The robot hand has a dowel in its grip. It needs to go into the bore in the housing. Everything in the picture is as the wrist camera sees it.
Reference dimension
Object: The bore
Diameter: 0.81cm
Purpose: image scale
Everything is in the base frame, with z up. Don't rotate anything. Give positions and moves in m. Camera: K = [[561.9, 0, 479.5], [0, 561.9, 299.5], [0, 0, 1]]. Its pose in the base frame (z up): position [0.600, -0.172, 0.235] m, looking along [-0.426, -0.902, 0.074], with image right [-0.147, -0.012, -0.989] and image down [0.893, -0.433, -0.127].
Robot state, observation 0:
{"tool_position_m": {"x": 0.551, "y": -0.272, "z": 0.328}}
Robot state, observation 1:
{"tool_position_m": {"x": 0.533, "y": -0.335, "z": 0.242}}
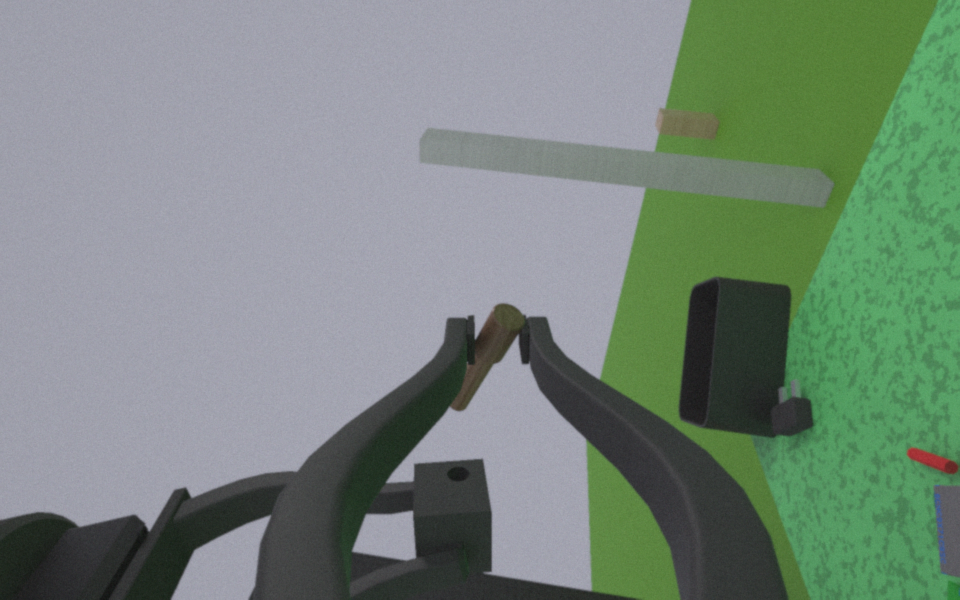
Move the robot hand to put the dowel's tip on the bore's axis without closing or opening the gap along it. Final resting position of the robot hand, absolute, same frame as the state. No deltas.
{"x": 0.536, "y": -0.332, "z": 0.242}
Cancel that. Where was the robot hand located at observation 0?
{"x": 0.551, "y": -0.272, "z": 0.328}
